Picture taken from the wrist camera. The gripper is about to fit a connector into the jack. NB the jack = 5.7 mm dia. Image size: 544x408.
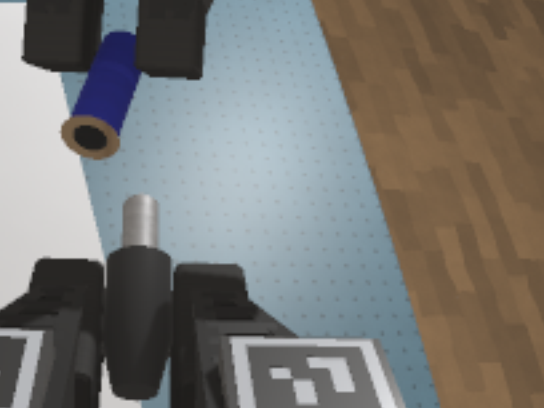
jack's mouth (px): (90, 137)
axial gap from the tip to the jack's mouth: 7.9 mm
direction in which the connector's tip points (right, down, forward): [0.02, -0.84, 0.54]

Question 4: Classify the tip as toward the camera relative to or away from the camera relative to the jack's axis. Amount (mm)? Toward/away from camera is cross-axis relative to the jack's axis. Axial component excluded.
away, 0.9 mm
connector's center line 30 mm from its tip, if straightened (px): (89, 366)
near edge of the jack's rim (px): (93, 126)
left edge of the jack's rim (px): (73, 132)
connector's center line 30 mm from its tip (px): (135, 382)

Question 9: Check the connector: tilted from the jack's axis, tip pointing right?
no
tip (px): (141, 200)
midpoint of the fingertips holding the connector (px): (137, 316)
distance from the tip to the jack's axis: 10.8 mm
